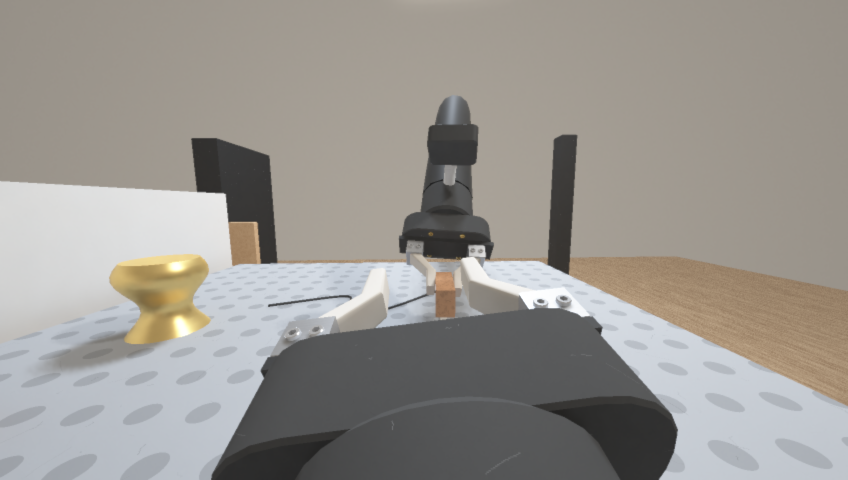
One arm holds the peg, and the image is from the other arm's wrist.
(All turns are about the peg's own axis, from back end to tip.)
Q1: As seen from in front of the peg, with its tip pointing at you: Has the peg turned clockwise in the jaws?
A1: No
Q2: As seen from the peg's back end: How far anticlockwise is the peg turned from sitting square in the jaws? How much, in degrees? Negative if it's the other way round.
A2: -4
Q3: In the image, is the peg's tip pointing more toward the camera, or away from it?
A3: Toward
